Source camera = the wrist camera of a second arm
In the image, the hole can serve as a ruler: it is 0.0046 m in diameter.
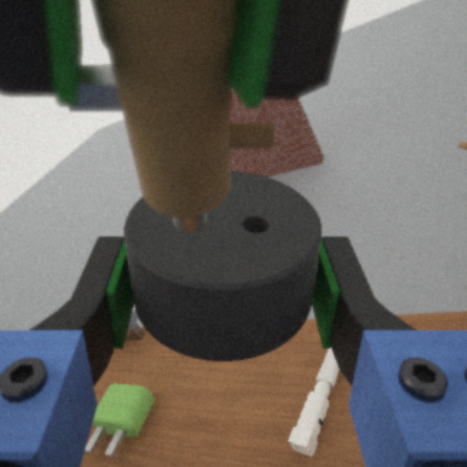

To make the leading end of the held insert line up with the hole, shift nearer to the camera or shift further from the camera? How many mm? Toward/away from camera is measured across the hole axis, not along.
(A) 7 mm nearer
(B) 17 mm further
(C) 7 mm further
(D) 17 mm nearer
B
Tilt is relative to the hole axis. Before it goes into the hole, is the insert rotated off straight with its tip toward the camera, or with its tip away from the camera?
It's rotated with its tip away from the camera.
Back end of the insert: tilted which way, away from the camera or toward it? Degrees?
Toward the camera, 19°
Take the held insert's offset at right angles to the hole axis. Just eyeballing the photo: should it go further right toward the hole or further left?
It should go further right.
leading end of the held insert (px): (190, 220)
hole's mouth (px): (256, 223)
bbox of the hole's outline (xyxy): [242, 216, 269, 232]
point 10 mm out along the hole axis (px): (258, 172)
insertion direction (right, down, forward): [0.00, 0.87, 0.50]
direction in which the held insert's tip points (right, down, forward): [0.01, 0.66, 0.75]
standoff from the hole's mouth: 13 mm
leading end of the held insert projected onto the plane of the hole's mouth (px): (193, 298)
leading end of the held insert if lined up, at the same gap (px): (259, 156)
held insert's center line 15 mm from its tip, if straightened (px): (184, 101)
